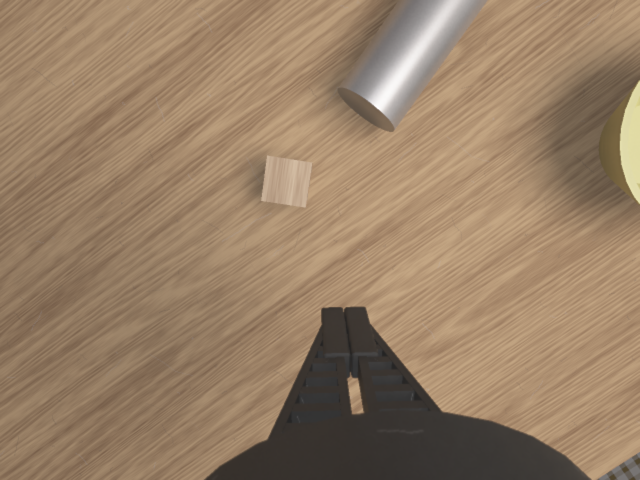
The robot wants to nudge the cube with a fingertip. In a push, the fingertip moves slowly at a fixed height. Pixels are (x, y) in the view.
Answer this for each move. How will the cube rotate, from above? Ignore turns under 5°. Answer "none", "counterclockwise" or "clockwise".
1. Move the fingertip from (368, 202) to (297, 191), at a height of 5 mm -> clockwise
